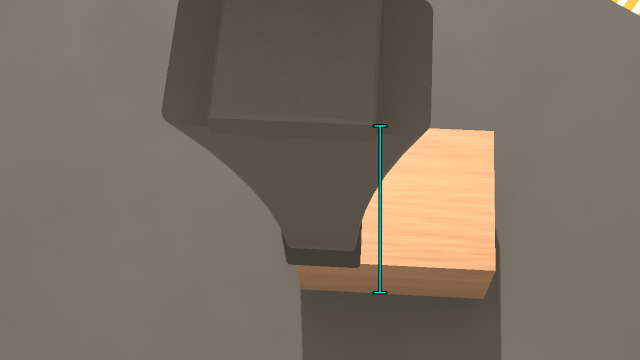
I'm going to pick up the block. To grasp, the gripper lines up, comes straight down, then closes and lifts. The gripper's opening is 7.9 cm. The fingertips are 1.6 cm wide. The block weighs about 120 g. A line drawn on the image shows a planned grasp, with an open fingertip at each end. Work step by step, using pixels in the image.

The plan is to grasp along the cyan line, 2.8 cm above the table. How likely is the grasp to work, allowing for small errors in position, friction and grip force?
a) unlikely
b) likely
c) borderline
Open fingertips: (380, 292) and (380, 125)
Way in: clear.
The fingers overlap it by 1.0 cm from their tips.
Width at the pads: 6.4 cm
Once gripped, the pads press on it head-on.
Weight: about 120 g
Center of mass: (395, 211), 0.7 cm horizontally from the middle of where it's gripped
The pads can hold that.
Answer: b
